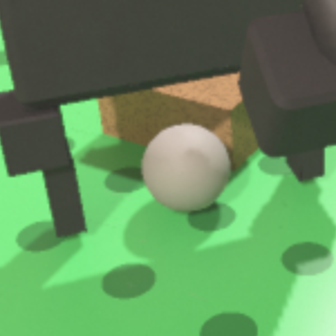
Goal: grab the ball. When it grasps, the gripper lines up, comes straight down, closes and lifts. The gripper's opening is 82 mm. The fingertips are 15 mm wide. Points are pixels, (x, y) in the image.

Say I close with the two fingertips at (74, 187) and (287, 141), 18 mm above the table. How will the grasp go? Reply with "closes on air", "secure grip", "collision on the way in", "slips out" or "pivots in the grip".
secure grip
